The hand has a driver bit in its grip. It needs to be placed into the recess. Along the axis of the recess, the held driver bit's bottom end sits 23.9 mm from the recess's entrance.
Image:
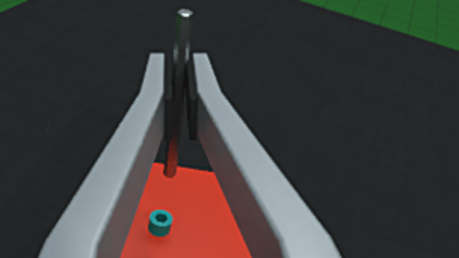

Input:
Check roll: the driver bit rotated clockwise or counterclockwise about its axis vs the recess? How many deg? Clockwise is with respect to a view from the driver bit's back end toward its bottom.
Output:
Hard to tell from this view: somewhere between 9° clockwise and 33° counterclockwise. I'd look again from closer, or from another side.
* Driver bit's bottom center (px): (169, 174)
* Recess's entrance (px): (161, 217)
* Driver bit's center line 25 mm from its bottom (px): (174, 119)
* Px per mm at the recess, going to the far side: 1.8
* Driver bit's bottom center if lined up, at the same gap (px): (170, 174)
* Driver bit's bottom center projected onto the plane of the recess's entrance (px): (160, 217)
